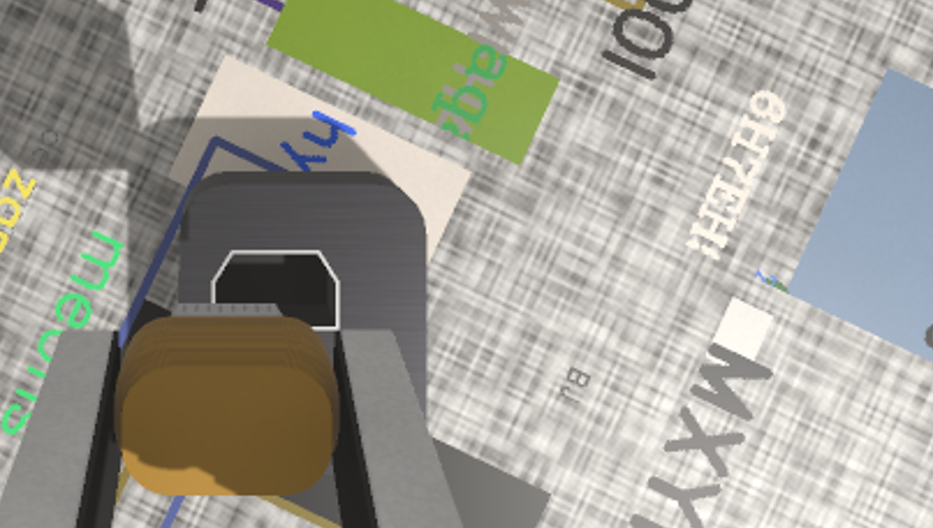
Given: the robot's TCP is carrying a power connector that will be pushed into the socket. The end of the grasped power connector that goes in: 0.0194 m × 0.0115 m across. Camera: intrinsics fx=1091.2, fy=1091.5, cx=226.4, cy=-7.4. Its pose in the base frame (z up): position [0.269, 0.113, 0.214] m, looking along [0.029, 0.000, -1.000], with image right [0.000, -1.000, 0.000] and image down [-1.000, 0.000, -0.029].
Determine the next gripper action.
Move the power connector 8.0 mm to the right and 1.2 mm toward the top of the picture. Then push it straight in.
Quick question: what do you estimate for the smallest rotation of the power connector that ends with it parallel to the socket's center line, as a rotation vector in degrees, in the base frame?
[0, 0, 0]
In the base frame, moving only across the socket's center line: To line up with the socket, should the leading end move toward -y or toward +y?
-y
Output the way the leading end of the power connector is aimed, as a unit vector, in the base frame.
[0.00, 0.00, -1.00]
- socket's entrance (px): [275, 289]
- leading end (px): [226, 344]
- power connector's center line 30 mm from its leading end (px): [226, 423]
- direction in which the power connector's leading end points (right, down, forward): [0.00, 0.03, 1.00]
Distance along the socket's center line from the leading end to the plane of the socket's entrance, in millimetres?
Can't tell exactly when looking along the axis: about 16 to 35 mm. A look from the side would help.
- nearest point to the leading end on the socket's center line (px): [283, 335]
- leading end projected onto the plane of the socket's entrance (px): [226, 297]
